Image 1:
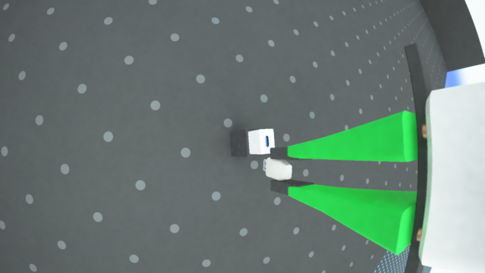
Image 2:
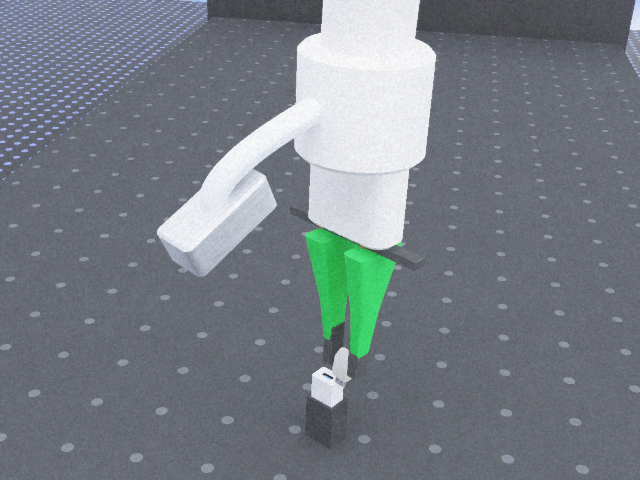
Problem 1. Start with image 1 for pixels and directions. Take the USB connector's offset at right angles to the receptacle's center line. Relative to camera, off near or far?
Near
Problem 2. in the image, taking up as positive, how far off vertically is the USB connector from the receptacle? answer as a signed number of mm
-17.5 mm
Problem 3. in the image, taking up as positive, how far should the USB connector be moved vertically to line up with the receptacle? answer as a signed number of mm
+17.5 mm
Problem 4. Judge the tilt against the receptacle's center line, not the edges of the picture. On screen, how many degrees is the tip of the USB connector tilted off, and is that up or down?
7°, up
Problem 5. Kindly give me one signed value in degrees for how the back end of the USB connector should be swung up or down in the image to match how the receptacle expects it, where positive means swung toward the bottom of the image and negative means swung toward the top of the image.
-7°
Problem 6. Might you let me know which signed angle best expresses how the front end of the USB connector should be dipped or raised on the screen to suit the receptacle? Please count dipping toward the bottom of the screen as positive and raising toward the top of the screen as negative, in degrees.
+7°
